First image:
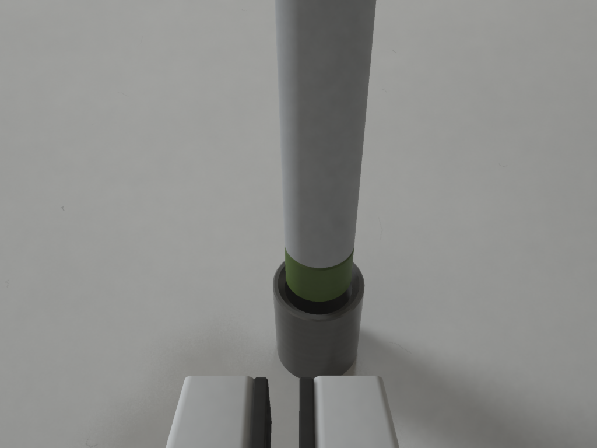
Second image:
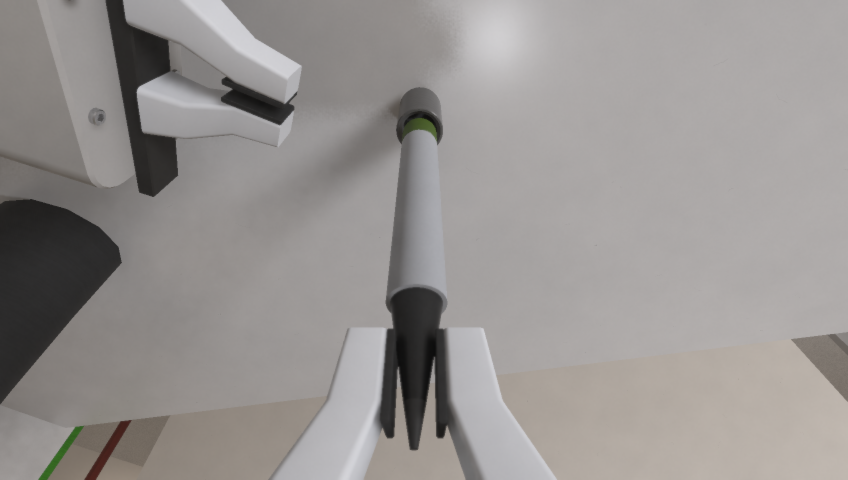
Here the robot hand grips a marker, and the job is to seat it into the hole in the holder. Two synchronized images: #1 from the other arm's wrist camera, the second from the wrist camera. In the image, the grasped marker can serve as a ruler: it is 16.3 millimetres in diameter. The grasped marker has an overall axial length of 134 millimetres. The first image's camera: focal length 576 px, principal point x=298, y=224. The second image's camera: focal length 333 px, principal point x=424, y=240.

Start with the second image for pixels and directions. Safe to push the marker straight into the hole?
Yes. It's lined up and straight, so push it straight in.
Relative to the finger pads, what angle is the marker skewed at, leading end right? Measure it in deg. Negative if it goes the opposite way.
0
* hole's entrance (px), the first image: x=318, y=282
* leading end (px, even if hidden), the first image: x=318, y=277
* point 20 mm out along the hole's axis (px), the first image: x=319, y=227
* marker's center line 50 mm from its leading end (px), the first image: x=322, y=108
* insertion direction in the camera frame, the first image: [0.01, 0.70, 0.72]
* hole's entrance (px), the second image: x=419, y=131
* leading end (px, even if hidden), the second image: x=419, y=133
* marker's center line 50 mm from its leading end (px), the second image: x=418, y=192
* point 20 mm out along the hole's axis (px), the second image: x=419, y=151
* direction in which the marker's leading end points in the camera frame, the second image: [0.00, -0.68, 0.73]
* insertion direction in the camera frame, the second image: [0.00, -0.68, 0.74]
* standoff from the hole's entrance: 2.0 mm
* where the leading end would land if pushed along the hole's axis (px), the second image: x=419, y=131
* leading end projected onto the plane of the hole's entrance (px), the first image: x=318, y=282
